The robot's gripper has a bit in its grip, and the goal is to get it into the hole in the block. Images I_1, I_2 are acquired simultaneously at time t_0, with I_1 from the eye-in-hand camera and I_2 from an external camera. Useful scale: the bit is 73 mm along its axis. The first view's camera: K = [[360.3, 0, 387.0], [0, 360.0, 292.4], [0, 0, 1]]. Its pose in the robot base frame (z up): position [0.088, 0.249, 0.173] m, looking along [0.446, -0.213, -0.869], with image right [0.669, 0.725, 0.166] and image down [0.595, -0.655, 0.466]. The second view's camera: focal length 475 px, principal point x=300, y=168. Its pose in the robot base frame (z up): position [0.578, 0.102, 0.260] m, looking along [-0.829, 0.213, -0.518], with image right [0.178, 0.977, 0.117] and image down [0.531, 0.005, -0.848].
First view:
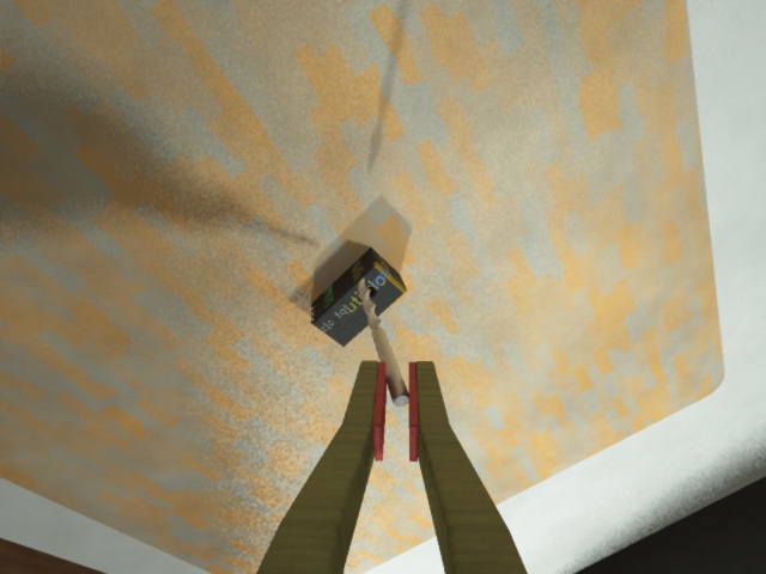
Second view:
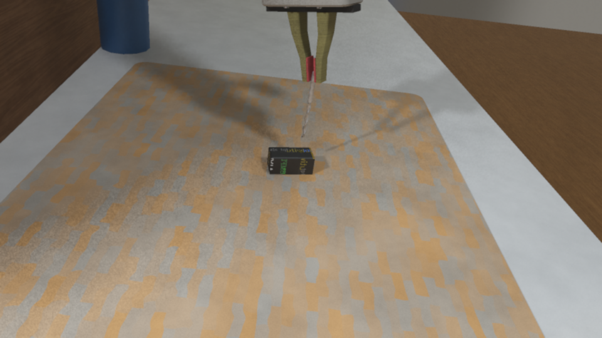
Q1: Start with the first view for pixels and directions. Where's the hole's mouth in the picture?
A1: x=370, y=292
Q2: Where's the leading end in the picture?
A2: x=361, y=282
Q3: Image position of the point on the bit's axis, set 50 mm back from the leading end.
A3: x=384, y=350
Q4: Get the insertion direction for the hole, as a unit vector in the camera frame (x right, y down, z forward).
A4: [-0.17, -0.47, 0.87]
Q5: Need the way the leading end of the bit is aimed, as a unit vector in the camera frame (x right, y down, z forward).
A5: [-0.21, -0.46, 0.86]
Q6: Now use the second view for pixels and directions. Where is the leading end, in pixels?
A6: x=303, y=136
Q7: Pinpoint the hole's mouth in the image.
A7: x=300, y=151
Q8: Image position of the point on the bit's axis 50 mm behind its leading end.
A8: x=311, y=93
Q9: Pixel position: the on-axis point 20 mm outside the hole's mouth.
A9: x=302, y=134
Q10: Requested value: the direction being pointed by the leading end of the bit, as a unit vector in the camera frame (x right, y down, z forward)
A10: [-0.16, 0.83, 0.54]
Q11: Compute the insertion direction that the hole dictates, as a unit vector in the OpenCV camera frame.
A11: [-0.12, 0.85, 0.52]
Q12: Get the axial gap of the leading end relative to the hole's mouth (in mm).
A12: 10.8 mm
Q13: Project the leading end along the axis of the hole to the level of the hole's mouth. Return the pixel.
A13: x=301, y=145
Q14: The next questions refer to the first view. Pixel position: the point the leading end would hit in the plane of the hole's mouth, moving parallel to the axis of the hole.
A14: x=359, y=272
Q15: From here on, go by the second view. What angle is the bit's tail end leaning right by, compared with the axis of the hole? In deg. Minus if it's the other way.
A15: 2.3
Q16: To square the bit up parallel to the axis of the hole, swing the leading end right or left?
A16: Right
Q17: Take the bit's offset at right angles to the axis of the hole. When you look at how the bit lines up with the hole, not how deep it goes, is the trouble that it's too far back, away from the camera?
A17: Yes
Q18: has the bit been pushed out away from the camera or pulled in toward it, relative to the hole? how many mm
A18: pushed out away from the camera, 12.1 mm
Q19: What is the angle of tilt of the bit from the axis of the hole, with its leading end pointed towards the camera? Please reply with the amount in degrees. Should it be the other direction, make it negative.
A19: -1.2
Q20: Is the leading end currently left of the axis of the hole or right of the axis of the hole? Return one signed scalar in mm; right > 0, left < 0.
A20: 0.8
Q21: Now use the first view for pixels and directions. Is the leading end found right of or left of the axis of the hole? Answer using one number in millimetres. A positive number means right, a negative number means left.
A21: -2.9
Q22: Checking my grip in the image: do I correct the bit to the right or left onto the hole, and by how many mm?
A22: Right, 2.9 mm
